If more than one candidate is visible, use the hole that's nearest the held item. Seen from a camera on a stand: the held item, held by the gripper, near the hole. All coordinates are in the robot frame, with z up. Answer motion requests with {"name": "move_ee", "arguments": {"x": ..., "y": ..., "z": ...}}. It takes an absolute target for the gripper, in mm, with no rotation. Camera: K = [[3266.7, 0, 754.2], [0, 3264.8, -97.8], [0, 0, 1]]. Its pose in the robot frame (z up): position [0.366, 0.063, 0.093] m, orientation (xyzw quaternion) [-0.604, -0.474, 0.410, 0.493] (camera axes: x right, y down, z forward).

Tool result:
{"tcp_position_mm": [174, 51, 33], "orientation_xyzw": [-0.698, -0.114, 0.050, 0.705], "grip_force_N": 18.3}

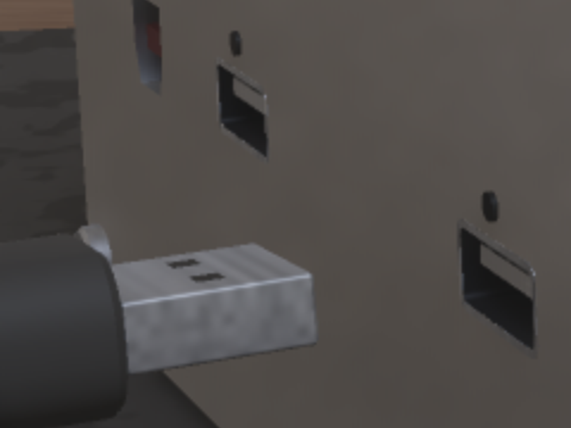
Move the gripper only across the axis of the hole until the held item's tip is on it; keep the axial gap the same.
{"name": "move_ee", "arguments": {"x": 174, "y": 51, "z": 31}}
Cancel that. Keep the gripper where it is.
{"name": "move_ee", "arguments": {"x": 174, "y": 51, "z": 33}}
